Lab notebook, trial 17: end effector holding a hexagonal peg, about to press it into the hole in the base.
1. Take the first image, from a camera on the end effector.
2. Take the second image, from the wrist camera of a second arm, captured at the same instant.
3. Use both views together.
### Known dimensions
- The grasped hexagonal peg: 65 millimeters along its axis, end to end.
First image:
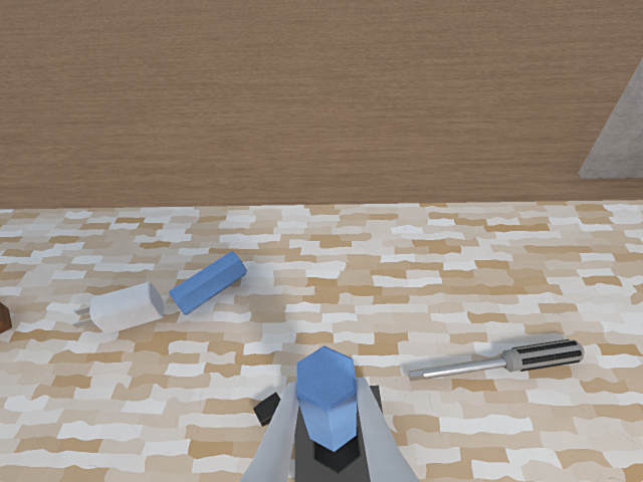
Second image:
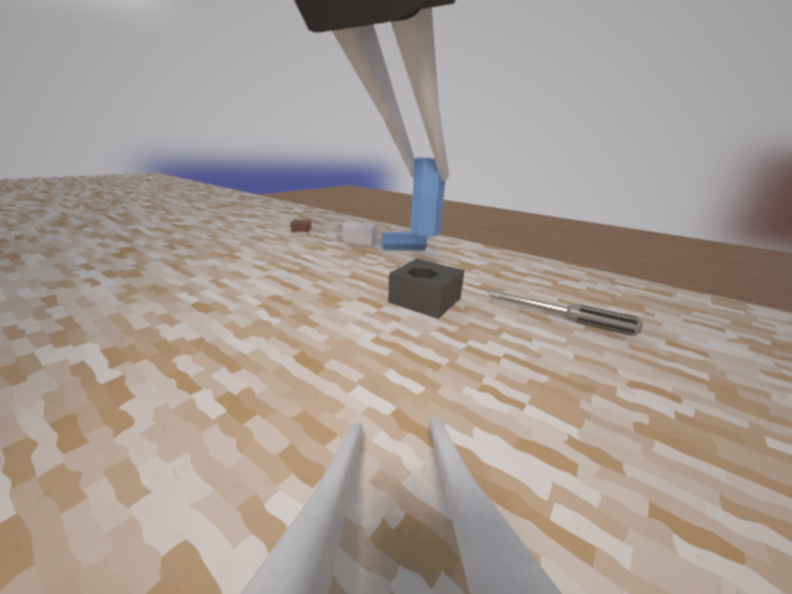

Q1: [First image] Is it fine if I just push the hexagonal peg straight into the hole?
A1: Yes. It's lined up and straight, so guide it straight in.
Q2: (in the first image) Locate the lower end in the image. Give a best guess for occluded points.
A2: (332, 423)
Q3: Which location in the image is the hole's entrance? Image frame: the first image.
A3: (336, 442)
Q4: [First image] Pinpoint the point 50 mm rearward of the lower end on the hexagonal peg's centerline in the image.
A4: (327, 389)
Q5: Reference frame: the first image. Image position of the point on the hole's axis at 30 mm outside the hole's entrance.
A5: (334, 427)
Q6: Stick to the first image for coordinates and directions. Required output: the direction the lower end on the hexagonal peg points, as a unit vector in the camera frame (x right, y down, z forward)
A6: [0.05, 0.66, 0.75]
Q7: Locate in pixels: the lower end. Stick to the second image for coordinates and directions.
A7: (425, 233)
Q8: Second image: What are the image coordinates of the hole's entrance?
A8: (422, 272)
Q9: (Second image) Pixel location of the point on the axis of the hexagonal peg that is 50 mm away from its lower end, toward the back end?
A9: (429, 176)
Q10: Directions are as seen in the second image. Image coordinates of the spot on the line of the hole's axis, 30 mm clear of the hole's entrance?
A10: (425, 242)
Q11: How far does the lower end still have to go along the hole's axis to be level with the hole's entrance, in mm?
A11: 38.1 mm
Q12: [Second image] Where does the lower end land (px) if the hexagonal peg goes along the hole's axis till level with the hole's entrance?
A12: (422, 272)
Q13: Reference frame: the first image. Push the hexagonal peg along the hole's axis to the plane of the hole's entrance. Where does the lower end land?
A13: (334, 442)
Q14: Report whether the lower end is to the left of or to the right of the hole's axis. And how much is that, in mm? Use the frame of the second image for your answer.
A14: left, 0.8 mm
